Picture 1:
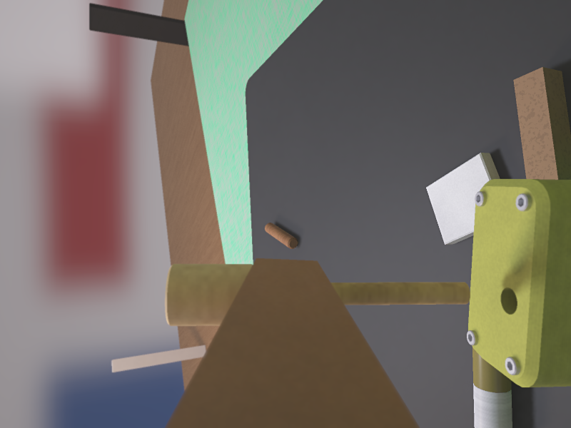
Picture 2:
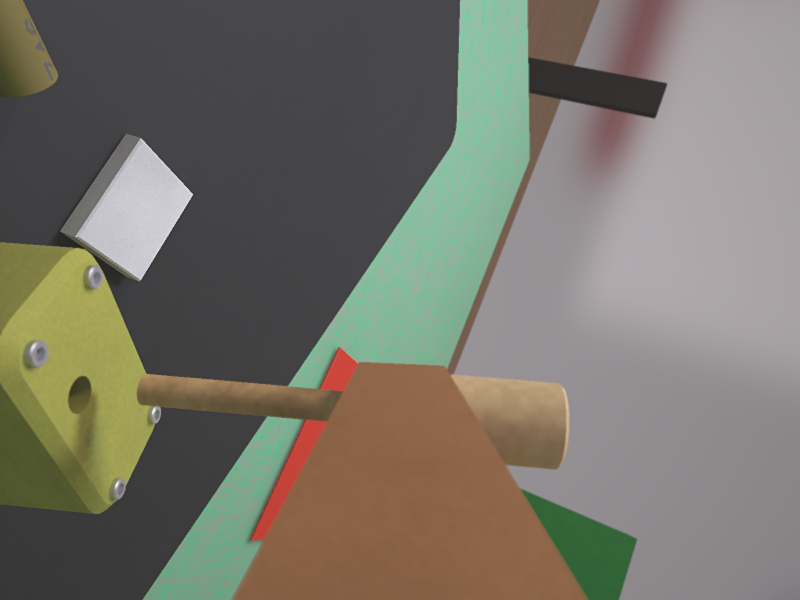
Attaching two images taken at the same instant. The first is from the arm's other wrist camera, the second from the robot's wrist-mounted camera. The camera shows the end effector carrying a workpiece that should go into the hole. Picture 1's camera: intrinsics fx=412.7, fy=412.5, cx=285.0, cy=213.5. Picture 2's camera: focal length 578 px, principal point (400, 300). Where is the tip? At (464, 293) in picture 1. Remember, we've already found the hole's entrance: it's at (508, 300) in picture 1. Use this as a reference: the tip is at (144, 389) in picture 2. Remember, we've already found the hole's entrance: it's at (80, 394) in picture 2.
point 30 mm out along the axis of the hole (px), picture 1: (391, 301)
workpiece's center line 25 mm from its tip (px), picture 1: (368, 293)
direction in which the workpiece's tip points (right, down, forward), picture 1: [1.00, 0.01, 0.09]
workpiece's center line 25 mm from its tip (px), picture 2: (283, 401)
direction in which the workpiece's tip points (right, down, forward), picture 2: [-1.00, -0.08, 0.05]
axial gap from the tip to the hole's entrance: 9.8 mm
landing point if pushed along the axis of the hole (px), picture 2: (91, 384)
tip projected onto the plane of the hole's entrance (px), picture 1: (501, 292)

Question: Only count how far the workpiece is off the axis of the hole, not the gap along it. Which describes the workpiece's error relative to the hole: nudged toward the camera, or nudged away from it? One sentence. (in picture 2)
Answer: It's nudged away from the camera.

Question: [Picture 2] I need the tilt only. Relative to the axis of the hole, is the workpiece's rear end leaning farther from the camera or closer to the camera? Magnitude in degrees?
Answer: 0.0°
